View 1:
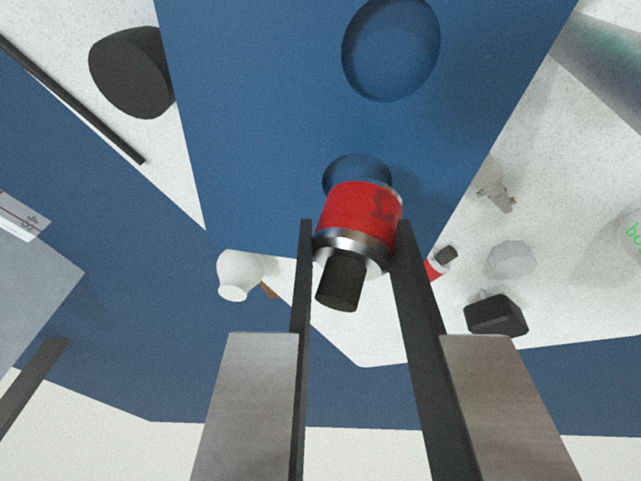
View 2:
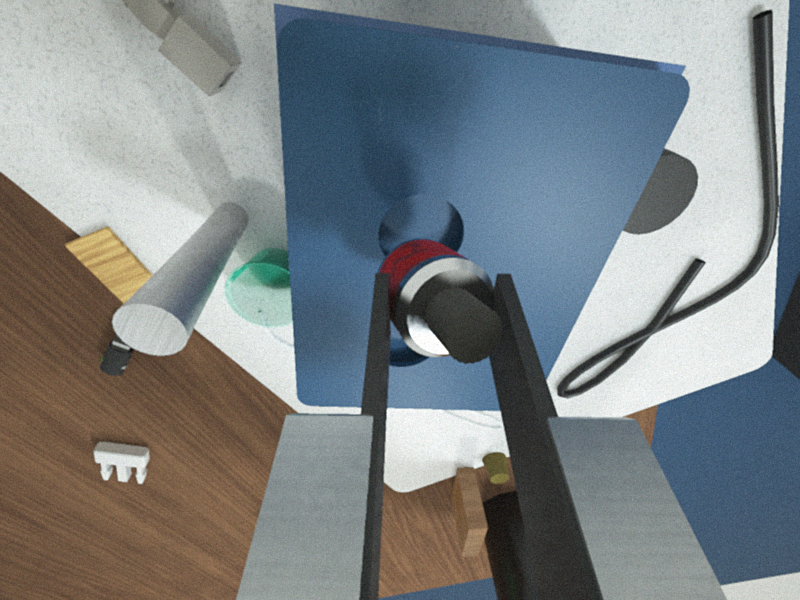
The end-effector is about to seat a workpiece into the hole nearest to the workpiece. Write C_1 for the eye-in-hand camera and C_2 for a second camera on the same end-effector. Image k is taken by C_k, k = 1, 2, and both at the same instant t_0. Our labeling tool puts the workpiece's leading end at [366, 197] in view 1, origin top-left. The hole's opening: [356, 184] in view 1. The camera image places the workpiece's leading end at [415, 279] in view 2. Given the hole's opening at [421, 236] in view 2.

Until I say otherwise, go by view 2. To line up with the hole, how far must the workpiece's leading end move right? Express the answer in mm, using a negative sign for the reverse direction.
4.1
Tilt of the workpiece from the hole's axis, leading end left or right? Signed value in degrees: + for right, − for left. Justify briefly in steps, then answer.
Leading end at [415, 279]
30 mm back along its center line: [459, 321]
If it were straight, that would be at [428, 354]
The difference has a component of 36.2 px right
At about 4.66 px/mm, that's 36.2 / 4.66 = 7.8 mm
Its back end leans asin(7.8 / 30) = 15° that way, so its leading end points left
Final answer: -15
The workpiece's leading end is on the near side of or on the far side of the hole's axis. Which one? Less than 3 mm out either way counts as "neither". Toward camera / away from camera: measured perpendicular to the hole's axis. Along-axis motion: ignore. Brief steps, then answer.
View 2: leading end at [415, 279], hole at [421, 236]
View 1: leading end at [366, 197], hole at [356, 184]
Let g be the gap along the axis, d the offset away from view 2's camera, and s the offset to the right in view 2
s ≈ -4.1 mm
In view 2 it looks 11.4 mm out along the axis: 0.46 g + 0.89 d + 0.03 s = 11.4
In view 1 it looks 4.3 mm out along the axis: 0.59 g - 0.8 d + 0.11 s = 4.3
Solving: g = 15.1 mm, d = 5.2 mm
Final answer: Far side
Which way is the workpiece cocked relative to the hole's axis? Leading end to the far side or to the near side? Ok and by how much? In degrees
Far side, 12°
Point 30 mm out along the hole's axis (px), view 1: [355, 242]
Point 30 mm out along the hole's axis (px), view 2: [434, 292]
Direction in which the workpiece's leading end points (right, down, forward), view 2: [-0.27, -0.35, 0.90]
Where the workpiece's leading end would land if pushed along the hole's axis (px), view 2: [411, 253]
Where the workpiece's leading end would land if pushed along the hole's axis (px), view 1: [366, 171]
